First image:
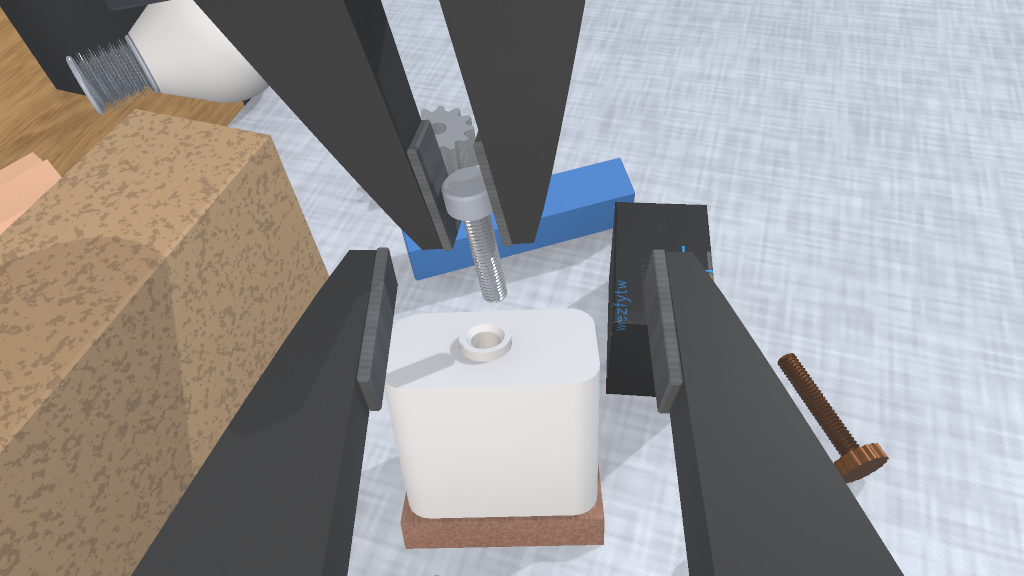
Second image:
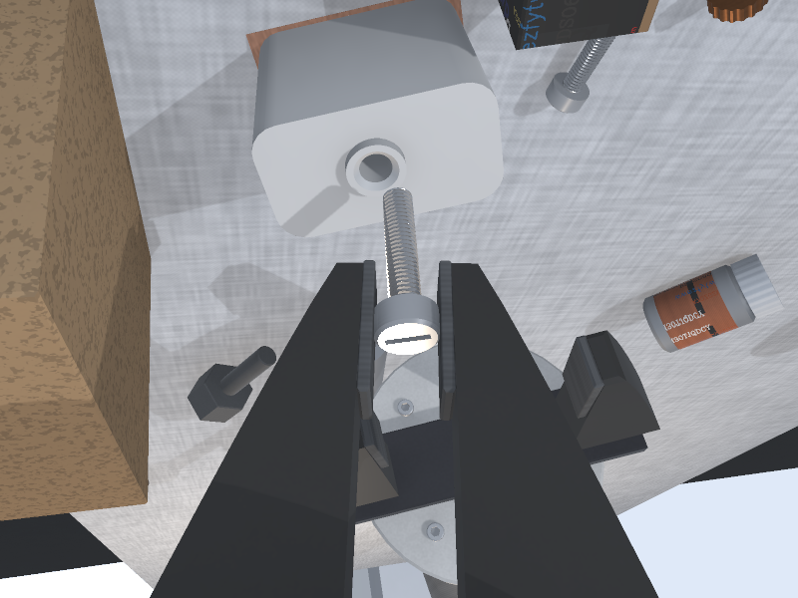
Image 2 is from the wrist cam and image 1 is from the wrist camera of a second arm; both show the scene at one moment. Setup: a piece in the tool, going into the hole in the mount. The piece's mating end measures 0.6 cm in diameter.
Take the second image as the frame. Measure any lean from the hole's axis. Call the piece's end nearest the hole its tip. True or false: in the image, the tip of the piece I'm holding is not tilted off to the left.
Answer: True
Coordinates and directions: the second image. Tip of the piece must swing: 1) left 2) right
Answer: 1
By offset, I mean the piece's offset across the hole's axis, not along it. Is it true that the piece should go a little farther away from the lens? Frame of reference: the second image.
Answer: Yes
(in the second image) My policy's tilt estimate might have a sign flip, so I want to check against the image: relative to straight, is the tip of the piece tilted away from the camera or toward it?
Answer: The tip is tilted toward the camera.
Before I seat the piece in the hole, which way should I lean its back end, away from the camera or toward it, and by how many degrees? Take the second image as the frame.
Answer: Toward the camera, by 11 degrees.
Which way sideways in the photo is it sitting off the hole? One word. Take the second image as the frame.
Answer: right
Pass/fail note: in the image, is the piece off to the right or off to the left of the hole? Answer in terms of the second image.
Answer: Off to the right
